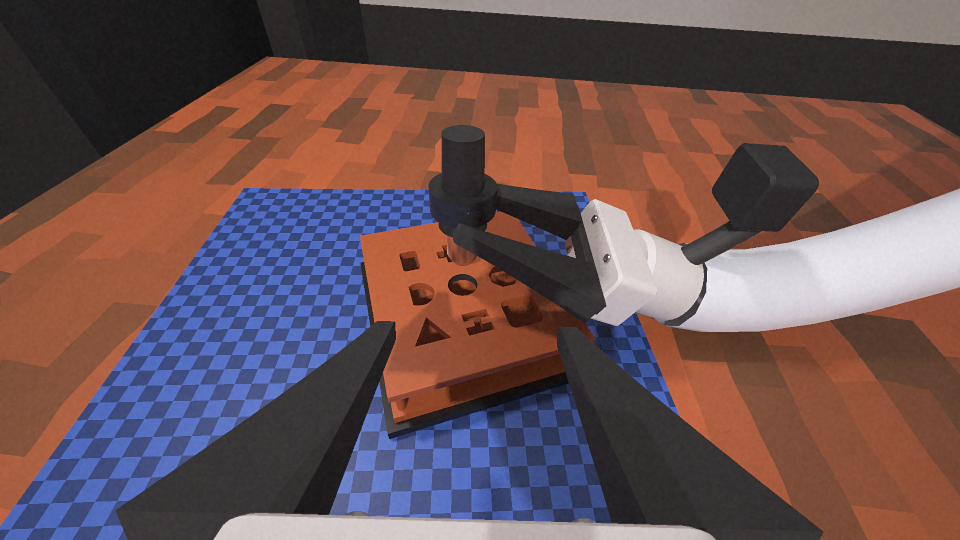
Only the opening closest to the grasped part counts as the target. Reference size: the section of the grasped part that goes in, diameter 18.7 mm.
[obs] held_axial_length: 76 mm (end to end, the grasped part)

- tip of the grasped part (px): (462, 258)
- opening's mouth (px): (462, 284)
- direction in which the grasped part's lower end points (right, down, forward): [-0.03, 0.75, 0.67]
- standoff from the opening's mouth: 23.5 mm
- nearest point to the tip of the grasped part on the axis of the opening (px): (462, 258)
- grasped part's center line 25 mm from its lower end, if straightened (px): (463, 225)
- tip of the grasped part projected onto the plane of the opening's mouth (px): (462, 284)
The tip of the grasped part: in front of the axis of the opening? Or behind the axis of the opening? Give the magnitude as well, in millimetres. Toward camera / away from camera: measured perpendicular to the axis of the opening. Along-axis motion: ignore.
0.2 mm in front
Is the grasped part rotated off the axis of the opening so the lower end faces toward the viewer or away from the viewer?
toward
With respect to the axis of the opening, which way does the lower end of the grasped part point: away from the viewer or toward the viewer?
toward
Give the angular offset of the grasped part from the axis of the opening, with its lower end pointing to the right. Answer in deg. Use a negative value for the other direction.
0
